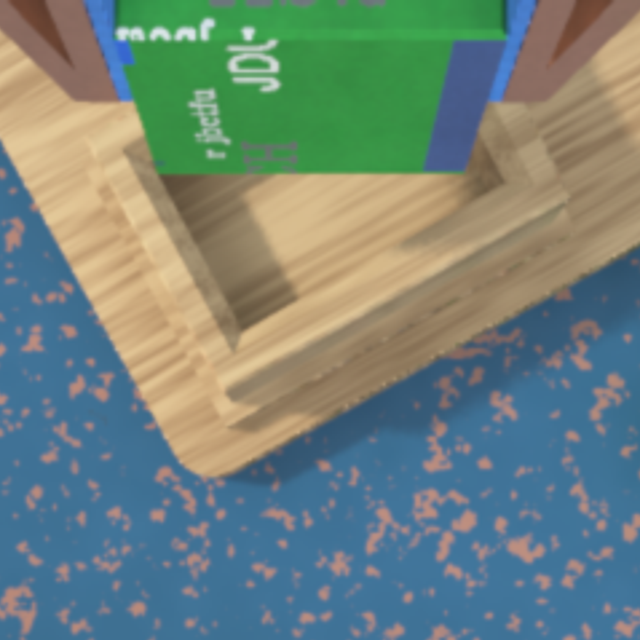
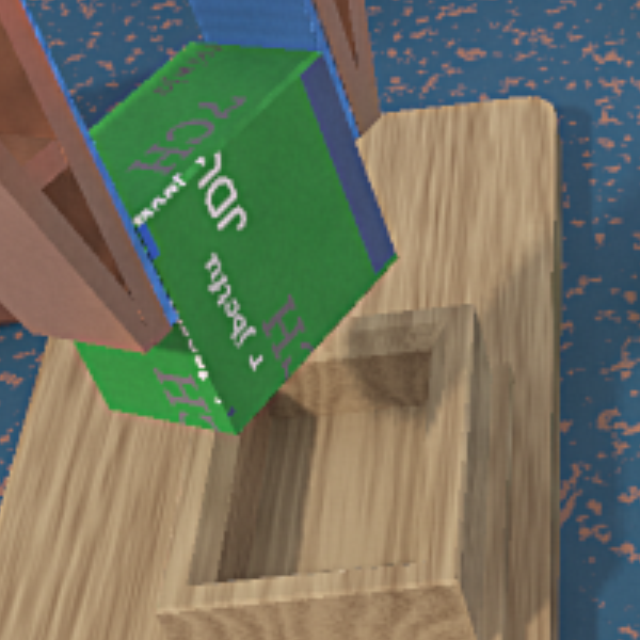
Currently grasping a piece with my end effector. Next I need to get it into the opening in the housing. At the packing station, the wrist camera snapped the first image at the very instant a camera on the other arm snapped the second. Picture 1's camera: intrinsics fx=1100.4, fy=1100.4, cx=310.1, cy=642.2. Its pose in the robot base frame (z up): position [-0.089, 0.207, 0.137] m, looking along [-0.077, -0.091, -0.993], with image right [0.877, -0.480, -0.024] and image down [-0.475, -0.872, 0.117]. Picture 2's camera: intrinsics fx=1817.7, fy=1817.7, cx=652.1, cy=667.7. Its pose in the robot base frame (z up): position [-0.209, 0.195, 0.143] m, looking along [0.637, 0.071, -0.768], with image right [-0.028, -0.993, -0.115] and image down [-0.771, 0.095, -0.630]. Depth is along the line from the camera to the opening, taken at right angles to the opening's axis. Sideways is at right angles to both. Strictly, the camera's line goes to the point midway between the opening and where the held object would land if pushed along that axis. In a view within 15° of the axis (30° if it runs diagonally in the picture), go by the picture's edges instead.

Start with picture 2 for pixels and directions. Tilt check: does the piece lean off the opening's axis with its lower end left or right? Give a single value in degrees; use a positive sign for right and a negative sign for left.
4

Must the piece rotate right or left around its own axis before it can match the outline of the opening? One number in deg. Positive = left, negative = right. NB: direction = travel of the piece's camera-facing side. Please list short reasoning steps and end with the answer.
Across its lower end, its midline runs from (176, 422) to (334, 255)
Matched to the opening, that would run from (239, 421) to (276, 258)
So it's rolled about 29° left
Answer: -29

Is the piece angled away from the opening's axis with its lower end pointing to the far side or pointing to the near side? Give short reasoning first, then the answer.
If it were straight, the piece would be seen about 53° from end-on
It's seen about 59° from end-on
Its upper end leans 59 - 53 = 6° to the far side, so its lower end points to the near side
Answer: near side
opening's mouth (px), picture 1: (327, 166)
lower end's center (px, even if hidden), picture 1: (310, 89)
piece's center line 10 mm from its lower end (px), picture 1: (310, 25)
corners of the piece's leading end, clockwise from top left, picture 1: (163, 6), (457, 6), (457, 171), (163, 171)
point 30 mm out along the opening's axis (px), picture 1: (323, 41)
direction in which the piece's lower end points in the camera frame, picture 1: [0.00, 0.00, 1.00]
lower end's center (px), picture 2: (258, 335)
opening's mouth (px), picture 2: (324, 446)
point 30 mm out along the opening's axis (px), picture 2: (238, 200)
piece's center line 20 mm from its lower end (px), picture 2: (175, 151)
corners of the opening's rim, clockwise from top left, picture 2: (246, 354), (427, 335), (411, 548), (209, 568)
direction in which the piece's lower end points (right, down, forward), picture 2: [0.21, 0.68, 0.71]
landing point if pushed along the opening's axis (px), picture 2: (300, 450)
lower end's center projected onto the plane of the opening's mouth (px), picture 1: (314, 145)

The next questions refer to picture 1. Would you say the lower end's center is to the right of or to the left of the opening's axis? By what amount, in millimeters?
left, 1.3 mm

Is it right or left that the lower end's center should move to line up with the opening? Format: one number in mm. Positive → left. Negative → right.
-1.3
